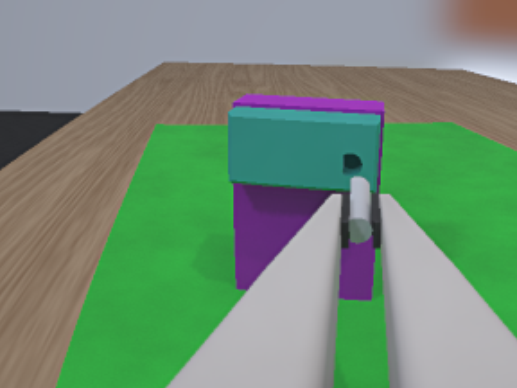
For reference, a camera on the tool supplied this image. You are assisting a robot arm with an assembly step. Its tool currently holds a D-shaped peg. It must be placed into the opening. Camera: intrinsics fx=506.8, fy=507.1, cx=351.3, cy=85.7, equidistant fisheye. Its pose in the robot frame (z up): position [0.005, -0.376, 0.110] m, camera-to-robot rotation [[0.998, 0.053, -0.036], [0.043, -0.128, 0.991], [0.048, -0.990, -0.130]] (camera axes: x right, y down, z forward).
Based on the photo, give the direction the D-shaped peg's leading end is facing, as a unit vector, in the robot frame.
[-0.03, 1.00, 0.07]

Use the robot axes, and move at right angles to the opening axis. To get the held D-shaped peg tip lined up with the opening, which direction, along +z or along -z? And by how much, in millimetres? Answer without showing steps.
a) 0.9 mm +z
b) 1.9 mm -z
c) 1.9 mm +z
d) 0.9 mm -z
c

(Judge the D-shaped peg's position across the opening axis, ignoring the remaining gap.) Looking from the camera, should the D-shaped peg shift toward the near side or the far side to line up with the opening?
Near side

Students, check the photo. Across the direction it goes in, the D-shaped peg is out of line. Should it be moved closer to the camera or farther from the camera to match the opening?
Closer

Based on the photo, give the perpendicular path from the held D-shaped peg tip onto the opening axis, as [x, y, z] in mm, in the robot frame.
[-3.4, 0.0, 1.9]
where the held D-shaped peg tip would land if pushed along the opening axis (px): (359, 170)

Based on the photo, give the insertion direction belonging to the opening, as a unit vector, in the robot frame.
[0.00, 1.00, 0.00]

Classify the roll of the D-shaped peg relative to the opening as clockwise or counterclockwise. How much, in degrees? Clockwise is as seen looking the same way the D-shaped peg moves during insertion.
counterclockwise, 3°

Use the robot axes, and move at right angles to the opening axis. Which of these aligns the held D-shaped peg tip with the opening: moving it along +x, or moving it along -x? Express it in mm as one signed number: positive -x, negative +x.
3.4
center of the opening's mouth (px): (350, 164)
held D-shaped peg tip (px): (358, 187)
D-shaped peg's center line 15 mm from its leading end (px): (357, 208)
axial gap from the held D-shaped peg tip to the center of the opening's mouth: 18.1 mm

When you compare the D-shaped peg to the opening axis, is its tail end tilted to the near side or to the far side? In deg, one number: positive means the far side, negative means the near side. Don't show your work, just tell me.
4

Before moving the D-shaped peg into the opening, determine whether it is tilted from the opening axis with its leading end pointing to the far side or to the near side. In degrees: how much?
near side, 4°
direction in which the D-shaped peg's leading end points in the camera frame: [0.01, -0.20, 0.98]

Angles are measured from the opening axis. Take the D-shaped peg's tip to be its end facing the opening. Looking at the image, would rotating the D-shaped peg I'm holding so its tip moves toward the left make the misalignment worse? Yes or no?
Yes

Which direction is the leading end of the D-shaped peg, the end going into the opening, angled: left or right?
left
